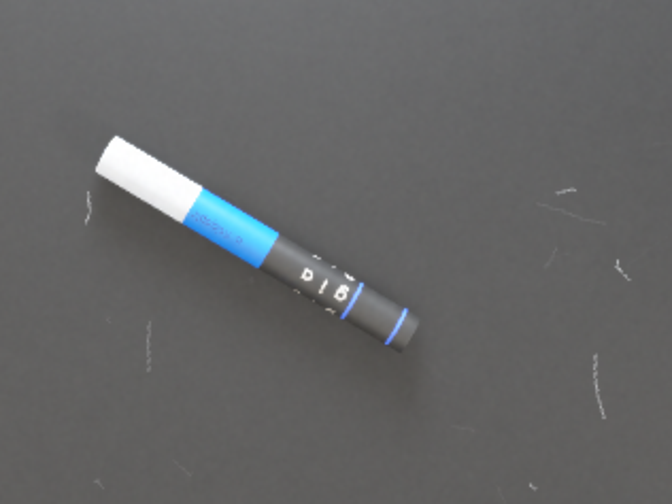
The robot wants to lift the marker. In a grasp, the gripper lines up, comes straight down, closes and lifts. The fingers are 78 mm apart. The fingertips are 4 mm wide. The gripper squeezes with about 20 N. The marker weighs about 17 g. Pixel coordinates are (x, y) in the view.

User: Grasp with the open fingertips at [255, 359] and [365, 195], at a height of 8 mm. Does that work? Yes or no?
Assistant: Yes
